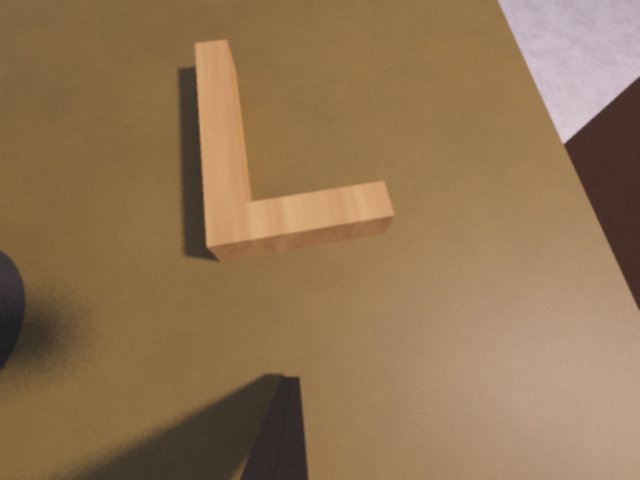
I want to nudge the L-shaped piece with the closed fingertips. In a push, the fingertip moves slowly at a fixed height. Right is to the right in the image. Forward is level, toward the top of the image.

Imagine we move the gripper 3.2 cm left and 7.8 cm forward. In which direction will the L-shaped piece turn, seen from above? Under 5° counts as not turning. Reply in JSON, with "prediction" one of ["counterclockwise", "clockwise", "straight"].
{"prediction": "clockwise"}

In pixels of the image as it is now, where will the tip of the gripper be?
(229, 206)

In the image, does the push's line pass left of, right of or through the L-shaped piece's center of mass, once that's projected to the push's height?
Left of it

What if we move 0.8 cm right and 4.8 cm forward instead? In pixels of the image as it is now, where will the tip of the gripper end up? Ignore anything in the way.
(311, 267)
